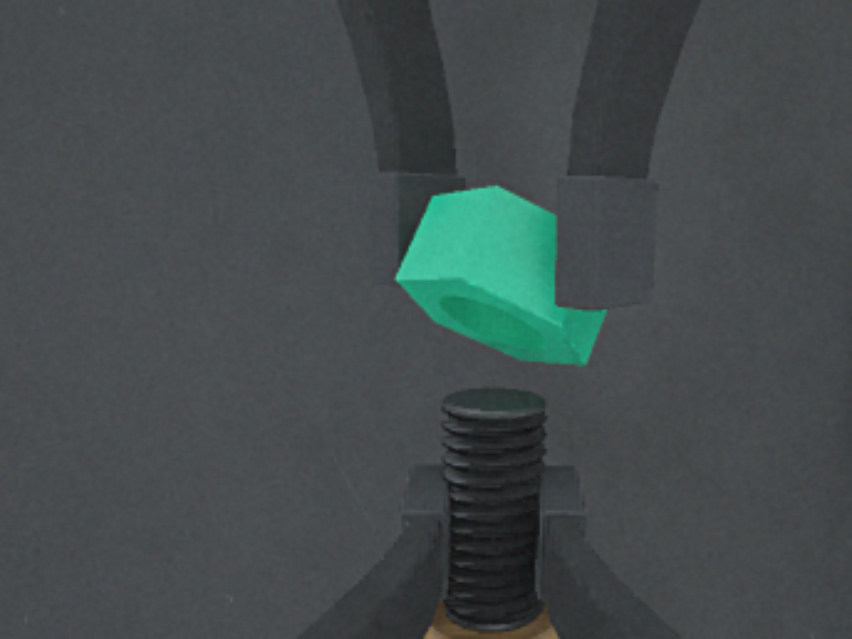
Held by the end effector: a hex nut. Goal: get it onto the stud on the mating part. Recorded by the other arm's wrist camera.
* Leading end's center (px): (492,324)
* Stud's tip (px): (494,398)
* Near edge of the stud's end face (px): (494,411)
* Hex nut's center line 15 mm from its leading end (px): (523,250)
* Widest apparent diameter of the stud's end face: 98 px
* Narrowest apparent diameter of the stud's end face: 23 px
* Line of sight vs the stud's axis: 76°
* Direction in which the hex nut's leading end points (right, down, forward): [-0.35, 0.91, -0.22]
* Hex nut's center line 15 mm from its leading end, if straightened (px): (492,238)

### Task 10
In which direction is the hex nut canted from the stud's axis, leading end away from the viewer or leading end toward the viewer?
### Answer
Toward

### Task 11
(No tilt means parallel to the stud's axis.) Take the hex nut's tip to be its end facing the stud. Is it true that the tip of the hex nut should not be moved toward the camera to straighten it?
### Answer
Yes

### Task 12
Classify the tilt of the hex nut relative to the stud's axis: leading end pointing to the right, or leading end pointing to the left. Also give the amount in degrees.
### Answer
Left, 22°

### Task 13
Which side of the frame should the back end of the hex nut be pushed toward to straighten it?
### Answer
Left

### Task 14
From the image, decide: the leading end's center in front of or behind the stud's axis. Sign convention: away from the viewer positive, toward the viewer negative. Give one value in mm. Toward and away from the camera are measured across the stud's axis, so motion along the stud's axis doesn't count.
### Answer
-2
